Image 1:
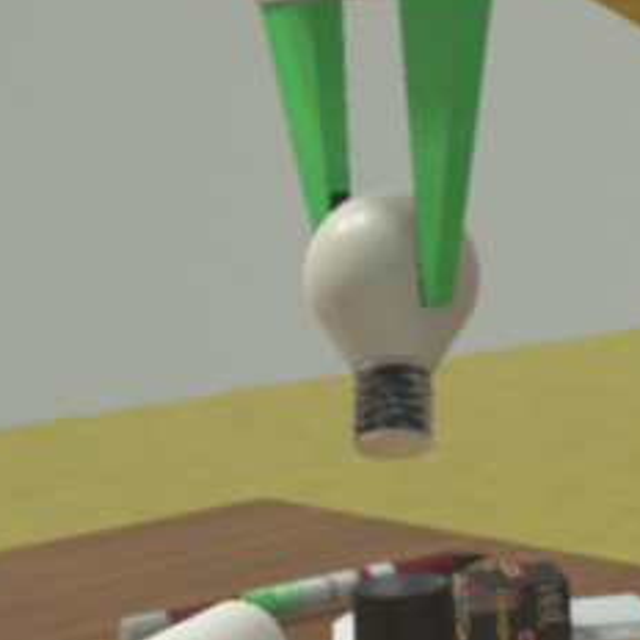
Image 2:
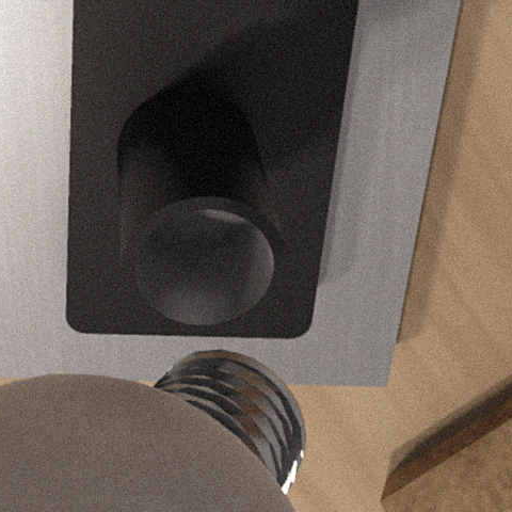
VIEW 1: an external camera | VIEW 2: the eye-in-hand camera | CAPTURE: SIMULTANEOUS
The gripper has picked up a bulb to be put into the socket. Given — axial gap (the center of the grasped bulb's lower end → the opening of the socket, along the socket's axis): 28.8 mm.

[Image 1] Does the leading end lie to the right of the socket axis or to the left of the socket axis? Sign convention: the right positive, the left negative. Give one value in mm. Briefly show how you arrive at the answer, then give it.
Leading end at [393, 447], socket at [402, 584]
Gap along the axis ≈ 28.8 mm
Pushed straight in, it lands at [402, 584]
Its miss has a component of 0.5 px to the right
Scale that way ≈ 4.9 px/mm
Offset = 0.5 / 4.9 = 0.1 mm
Answer: +0.1
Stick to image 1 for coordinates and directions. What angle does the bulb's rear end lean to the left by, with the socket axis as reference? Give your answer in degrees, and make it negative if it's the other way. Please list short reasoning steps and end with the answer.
Leading end at [393, 447]
50 mm back along its center line: [392, 227]
If it were straight, that would be at [378, 205]
The difference has a component of 13.3 px to the right
At about 4.86 px/mm, that's 13.3 / 4.86 = 2.7 mm
Its rear end leans asin(2.7 / 50) = 3° that way, so its leading end points to the left
Answer: -3
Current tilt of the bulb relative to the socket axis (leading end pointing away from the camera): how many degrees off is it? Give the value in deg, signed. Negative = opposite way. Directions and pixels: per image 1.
-29
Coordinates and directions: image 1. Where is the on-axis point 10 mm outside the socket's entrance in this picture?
[399, 537]
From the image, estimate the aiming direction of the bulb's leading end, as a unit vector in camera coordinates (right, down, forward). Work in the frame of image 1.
[0.08, 0.92, -0.38]
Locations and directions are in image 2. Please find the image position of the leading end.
[229, 424]
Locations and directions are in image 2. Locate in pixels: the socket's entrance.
[204, 268]
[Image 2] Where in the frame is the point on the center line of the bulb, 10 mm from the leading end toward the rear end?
[198, 465]
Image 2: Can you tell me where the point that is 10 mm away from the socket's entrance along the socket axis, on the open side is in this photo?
[211, 316]
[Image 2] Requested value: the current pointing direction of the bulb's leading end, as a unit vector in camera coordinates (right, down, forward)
[0.40, -0.15, 0.90]
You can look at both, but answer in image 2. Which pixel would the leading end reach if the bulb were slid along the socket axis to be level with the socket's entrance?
[204, 268]
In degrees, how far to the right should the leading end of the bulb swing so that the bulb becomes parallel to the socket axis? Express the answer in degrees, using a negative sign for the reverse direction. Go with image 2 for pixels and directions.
-20
